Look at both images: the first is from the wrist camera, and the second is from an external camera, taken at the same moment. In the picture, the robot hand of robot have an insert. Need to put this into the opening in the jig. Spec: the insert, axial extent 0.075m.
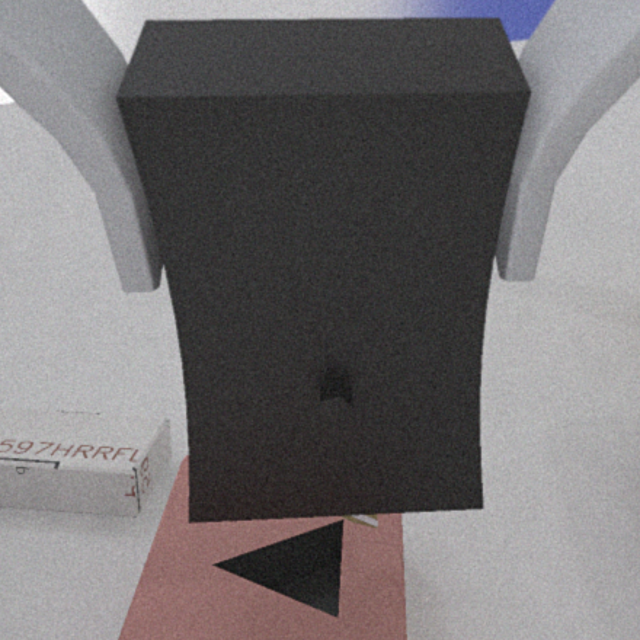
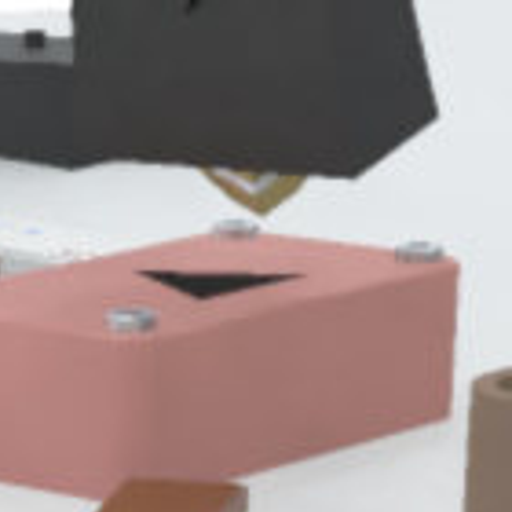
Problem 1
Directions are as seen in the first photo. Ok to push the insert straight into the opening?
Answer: Not yet. Tilt the insert's tail end 15.5° to the far side, pivoting on its tip. Roll it 3.4° clockwise, as seen from its tail end. Move the insert 6.4 mm left and 1.4 mm to the near side. Then guide it straight in.
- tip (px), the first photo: (337, 501)
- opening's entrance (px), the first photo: (298, 564)
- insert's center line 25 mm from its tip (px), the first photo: (334, 384)
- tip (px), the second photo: (264, 203)
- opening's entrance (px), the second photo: (213, 281)
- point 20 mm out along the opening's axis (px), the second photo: (219, 129)
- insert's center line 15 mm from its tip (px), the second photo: (249, 95)
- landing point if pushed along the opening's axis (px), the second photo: (260, 285)
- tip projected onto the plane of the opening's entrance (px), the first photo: (338, 557)
